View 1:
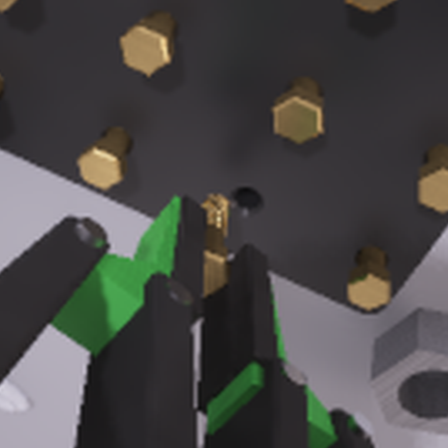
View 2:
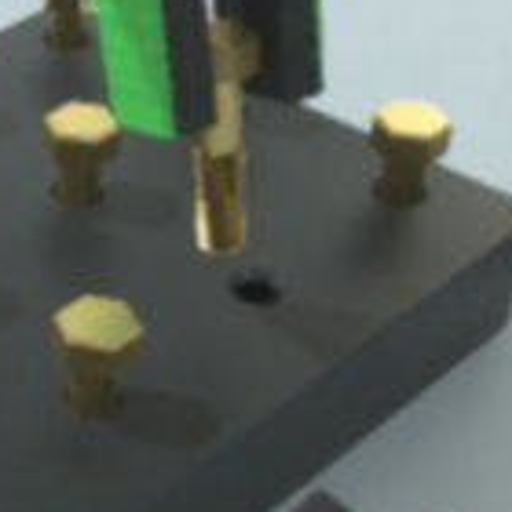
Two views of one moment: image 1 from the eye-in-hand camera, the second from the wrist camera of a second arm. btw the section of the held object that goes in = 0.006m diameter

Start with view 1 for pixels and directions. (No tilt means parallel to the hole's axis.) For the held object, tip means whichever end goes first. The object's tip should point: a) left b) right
b

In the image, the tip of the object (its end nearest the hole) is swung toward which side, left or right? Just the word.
left

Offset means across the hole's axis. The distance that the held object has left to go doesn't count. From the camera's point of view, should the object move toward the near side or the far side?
Toward the far side.

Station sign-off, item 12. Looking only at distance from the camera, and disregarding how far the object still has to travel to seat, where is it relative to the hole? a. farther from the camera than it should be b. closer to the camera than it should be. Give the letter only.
b

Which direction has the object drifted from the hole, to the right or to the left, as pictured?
It has drifted to the left.

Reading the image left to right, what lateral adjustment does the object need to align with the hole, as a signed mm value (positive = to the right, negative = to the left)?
+6.1 mm

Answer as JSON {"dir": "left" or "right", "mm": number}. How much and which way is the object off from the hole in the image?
{"dir": "left", "mm": 6.1}

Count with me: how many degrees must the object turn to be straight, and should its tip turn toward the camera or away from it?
11 degrees, toward the camera.
